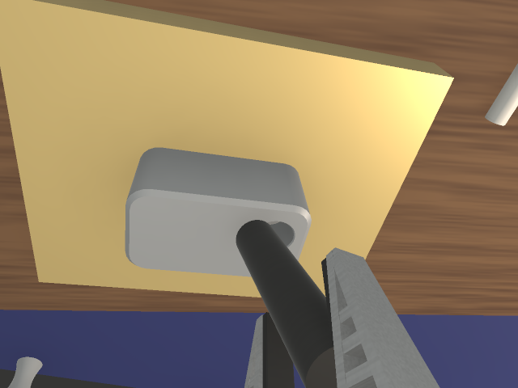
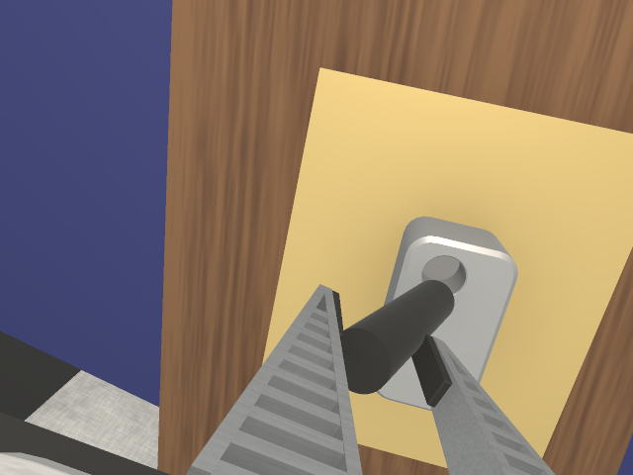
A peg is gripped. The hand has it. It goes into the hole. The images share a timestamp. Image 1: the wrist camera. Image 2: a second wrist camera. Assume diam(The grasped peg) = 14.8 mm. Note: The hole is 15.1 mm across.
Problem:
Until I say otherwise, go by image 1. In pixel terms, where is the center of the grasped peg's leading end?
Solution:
[255, 238]
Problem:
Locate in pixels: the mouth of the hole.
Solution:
[274, 237]
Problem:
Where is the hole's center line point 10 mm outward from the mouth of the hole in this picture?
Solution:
[277, 255]
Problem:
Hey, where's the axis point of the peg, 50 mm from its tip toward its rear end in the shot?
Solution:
[302, 315]
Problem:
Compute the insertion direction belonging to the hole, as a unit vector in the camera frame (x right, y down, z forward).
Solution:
[-0.07, -0.59, 0.81]
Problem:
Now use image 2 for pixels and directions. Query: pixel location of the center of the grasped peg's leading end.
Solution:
[433, 300]
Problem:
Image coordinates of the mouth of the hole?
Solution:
[444, 276]
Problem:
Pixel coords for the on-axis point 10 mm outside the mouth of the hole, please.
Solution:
[447, 287]
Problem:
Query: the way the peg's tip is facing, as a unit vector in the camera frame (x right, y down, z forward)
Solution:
[0.44, -0.07, 0.89]
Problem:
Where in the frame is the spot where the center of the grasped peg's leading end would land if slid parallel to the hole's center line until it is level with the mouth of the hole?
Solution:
[432, 295]
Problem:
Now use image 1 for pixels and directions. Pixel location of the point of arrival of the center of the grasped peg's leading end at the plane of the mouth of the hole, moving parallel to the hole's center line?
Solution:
[254, 231]
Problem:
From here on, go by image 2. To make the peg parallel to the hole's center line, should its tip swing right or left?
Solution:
Left
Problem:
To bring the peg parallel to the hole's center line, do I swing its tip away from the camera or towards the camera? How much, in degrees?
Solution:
Towards, 16 degrees
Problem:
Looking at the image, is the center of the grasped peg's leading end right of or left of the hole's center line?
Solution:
Left
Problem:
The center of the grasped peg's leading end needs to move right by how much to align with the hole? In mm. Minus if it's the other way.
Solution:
5.7
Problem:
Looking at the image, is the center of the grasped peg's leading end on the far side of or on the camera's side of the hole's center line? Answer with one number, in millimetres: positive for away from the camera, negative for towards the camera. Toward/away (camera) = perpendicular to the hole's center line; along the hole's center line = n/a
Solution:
6.2
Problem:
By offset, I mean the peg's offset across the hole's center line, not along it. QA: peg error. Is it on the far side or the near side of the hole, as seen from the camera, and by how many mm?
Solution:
Far side, 6.2 mm
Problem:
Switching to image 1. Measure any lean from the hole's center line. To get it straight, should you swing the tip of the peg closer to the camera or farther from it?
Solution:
closer
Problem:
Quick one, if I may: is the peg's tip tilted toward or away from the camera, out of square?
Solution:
Away
